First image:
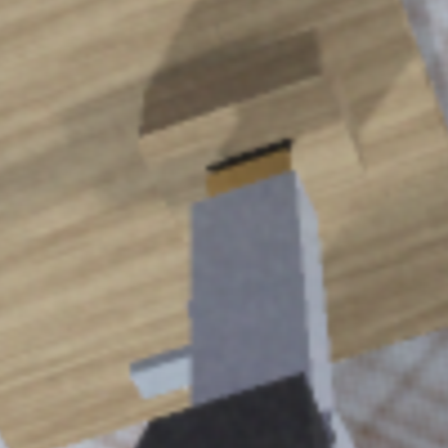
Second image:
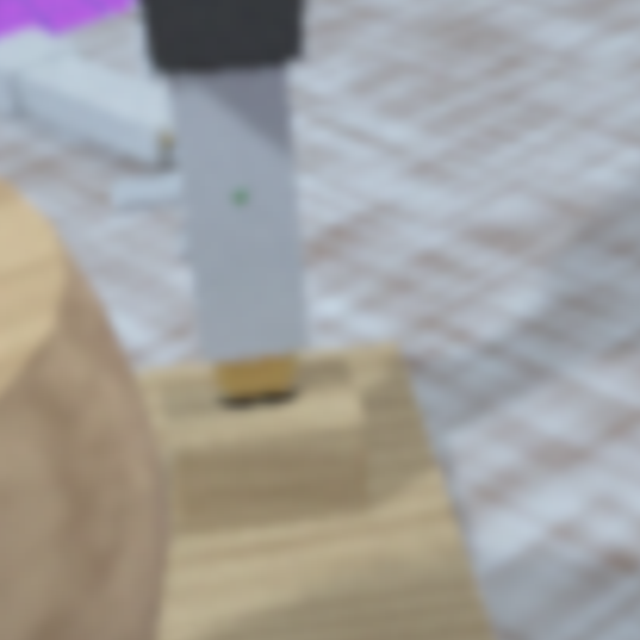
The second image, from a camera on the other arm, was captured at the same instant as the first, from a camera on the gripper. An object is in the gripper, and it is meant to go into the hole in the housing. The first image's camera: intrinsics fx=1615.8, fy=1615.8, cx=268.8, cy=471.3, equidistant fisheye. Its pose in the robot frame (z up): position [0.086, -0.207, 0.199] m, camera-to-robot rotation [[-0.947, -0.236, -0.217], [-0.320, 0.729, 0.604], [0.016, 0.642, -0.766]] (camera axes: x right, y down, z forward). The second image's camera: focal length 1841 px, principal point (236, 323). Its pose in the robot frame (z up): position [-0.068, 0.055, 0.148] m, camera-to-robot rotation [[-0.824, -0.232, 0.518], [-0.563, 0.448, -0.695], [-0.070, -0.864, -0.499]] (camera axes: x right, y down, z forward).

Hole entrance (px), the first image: (253, 162)
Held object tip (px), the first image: (251, 170)
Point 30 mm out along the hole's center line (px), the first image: (255, 291)
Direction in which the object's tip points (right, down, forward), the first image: [-0.04, -0.74, 0.67]
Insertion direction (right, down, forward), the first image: [-0.02, -0.64, 0.77]
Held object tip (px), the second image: (257, 386)
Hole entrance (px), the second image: (260, 400)
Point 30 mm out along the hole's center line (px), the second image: (244, 196)
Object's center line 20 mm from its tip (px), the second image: (245, 263)
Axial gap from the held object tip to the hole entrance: 0.002 m
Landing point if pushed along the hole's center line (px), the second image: (258, 399)
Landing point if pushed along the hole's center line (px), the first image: (251, 162)
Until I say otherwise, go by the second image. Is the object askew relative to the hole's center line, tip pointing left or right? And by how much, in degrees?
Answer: Right, 1 degree
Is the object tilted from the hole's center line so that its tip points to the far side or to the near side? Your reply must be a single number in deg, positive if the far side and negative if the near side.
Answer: 8
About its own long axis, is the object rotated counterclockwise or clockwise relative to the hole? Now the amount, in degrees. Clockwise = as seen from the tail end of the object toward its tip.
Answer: Counterclockwise, 1 degree
